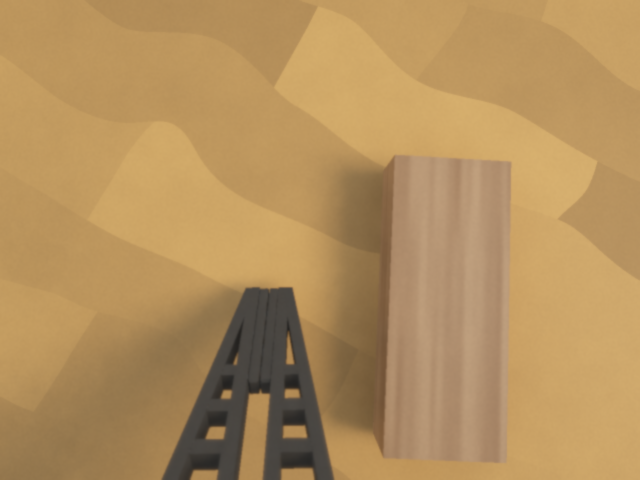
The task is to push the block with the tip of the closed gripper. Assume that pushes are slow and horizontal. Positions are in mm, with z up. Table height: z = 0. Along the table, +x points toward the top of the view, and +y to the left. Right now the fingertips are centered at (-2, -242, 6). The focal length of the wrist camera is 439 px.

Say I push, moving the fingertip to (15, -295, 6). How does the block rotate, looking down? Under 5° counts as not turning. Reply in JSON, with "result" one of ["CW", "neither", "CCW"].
{"result": "CW"}

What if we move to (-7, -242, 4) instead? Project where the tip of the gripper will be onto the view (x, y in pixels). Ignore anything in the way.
(270, 312)

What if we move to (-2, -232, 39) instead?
(204, 301)
